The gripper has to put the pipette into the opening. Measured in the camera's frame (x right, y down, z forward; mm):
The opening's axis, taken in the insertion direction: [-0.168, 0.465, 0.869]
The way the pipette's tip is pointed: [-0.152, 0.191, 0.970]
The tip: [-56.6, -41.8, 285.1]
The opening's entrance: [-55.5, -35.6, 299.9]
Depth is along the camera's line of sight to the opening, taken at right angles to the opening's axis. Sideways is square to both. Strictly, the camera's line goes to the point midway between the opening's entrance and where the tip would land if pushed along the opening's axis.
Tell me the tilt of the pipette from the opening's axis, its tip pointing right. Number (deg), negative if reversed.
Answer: 2.0
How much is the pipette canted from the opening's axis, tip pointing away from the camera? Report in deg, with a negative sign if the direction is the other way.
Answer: 16.7
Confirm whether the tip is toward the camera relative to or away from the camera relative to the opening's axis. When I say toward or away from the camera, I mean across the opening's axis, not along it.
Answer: toward
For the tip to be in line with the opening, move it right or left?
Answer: right
